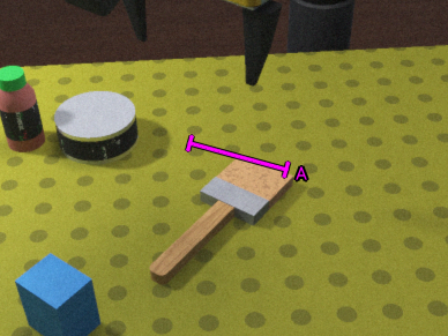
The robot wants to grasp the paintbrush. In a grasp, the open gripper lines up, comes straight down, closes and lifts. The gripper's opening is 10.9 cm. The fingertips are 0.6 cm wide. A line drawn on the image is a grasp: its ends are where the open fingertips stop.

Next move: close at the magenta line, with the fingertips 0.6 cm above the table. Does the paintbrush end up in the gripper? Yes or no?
No
